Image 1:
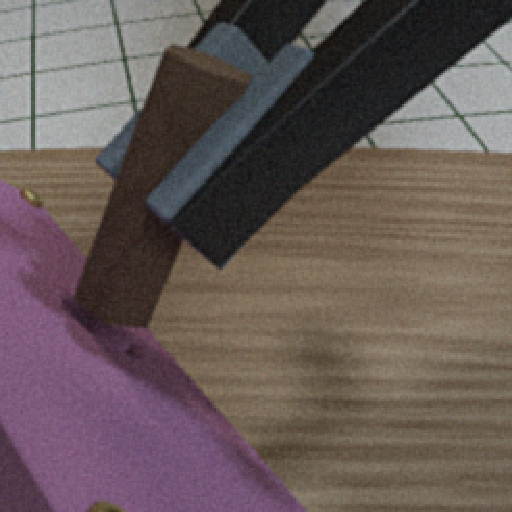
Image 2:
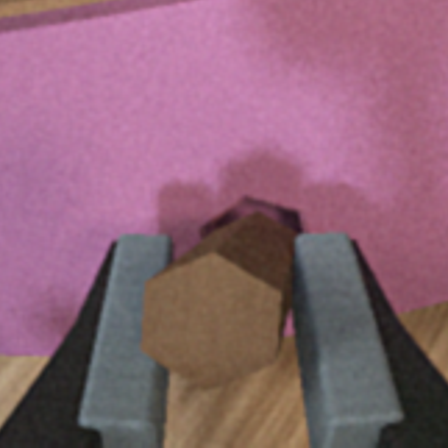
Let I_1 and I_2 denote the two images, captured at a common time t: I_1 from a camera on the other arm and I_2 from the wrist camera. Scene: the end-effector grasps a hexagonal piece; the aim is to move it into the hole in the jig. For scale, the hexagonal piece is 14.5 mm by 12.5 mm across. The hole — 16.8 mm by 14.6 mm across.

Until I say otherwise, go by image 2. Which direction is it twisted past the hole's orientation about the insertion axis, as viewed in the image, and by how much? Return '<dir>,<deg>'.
clockwise,12.5

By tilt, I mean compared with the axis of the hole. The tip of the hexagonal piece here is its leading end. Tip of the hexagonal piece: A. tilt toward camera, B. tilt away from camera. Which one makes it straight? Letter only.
A

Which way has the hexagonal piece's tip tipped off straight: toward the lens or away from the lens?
Away from the lens, by 21.2°.

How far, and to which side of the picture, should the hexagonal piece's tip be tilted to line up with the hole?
5.5° to the left

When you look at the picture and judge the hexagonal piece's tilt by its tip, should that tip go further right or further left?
The tip should go further left.
